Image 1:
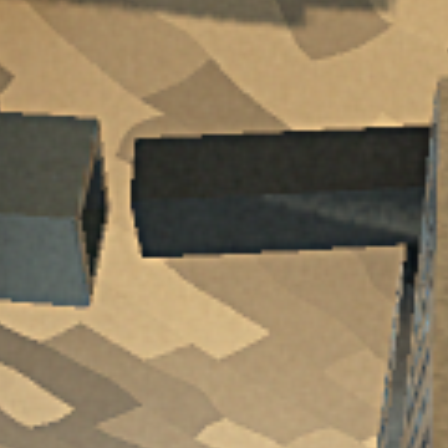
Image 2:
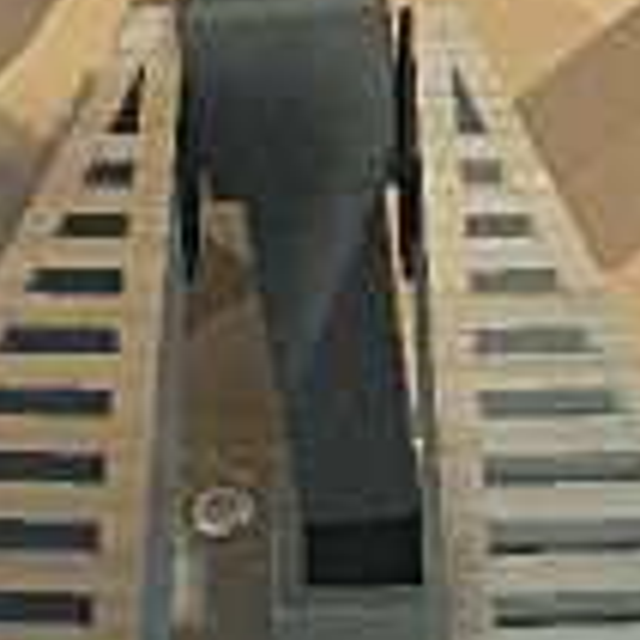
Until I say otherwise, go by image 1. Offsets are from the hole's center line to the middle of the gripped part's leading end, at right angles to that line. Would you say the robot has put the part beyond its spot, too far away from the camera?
Yes

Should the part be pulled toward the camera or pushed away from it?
pulled

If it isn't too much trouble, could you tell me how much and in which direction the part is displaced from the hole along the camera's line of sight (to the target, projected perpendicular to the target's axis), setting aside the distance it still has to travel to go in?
2.3 mm away from the camera

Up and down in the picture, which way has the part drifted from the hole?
Up

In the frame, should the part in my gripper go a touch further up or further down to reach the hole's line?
down

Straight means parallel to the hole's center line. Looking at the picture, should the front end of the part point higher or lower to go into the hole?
higher

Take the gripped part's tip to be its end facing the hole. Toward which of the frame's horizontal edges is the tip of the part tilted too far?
Toward the bottom edge
